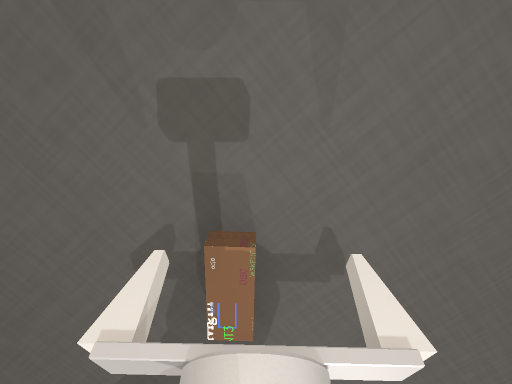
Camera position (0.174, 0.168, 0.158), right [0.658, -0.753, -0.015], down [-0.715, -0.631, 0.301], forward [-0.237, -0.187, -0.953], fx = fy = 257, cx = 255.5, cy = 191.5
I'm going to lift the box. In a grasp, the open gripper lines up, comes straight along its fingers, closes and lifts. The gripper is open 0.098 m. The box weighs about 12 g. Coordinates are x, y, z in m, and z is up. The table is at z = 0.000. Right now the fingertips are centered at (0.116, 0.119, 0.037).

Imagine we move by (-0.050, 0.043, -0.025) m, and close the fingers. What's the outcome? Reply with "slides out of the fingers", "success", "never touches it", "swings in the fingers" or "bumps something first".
bumps something first

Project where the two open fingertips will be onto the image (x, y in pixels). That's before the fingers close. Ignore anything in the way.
(81, 246) and (232, 249)

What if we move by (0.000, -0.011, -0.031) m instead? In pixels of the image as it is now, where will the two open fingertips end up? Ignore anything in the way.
(197, 241) and (345, 244)

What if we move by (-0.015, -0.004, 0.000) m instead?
(157, 277) and (333, 281)
